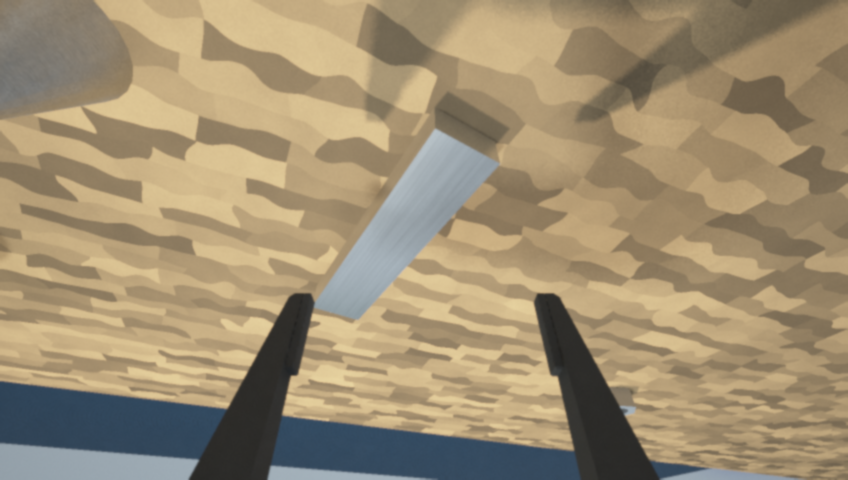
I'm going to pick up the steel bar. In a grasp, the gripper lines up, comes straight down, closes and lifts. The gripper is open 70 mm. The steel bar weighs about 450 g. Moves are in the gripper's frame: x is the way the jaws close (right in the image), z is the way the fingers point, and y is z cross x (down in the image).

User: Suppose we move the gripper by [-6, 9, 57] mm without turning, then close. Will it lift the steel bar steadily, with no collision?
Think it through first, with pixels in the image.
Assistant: Open fingertips: [330, 198] and [490, 198]
Their height above the table: 8 mm
Way in: clear.
The fingers overlap it by 7 mm from their tips.
Width at the pads: 35 mm
Once gripped, the pads press on it about 30° from head-on.
Weight: about 450 g
Center of mass: [387, 239], 31 mm horizontally from the middle of where it's gripped
That's more twist than the pads can resist.
Answer: No

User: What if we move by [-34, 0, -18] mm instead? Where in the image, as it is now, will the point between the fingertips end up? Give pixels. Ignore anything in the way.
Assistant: [305, 349]

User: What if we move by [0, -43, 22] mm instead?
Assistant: [424, 139]

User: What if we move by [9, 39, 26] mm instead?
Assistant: [445, 296]

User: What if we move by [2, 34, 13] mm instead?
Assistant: [428, 317]

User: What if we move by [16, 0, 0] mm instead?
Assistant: [474, 297]

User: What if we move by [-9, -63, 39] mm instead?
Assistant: [391, 37]

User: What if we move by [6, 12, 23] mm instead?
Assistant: [440, 264]

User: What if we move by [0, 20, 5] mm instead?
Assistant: [424, 315]
